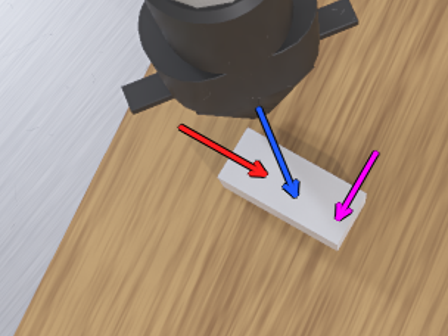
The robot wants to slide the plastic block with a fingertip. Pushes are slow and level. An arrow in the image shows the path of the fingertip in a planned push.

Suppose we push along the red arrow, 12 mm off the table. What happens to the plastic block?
It slides along with almost no turn.
